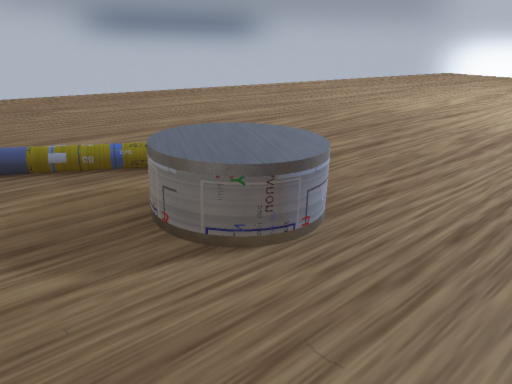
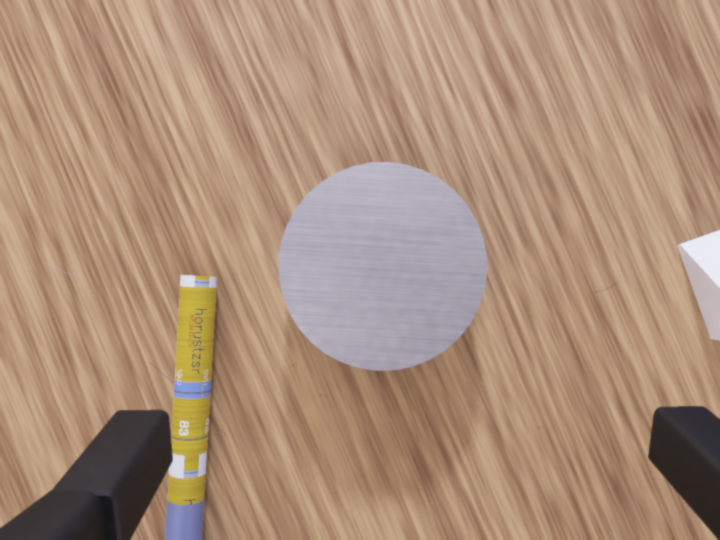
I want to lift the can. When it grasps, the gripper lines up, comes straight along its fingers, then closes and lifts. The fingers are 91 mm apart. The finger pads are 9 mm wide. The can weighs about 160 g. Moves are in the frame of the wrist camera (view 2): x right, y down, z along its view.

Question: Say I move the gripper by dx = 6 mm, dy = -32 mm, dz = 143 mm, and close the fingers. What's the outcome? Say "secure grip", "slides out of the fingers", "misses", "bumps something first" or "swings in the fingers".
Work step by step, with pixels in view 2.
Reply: Open fingertips: [291, 270] and [501, 269]
Their height above the table: 19 mm
Way in: a finger hits the can at [284, 293].
Answer: bumps something first

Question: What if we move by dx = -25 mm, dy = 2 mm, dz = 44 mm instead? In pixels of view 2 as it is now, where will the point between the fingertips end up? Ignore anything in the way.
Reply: [300, 397]

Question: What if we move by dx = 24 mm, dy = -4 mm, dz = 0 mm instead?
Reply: [536, 413]

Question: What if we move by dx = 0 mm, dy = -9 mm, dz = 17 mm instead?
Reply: [404, 371]
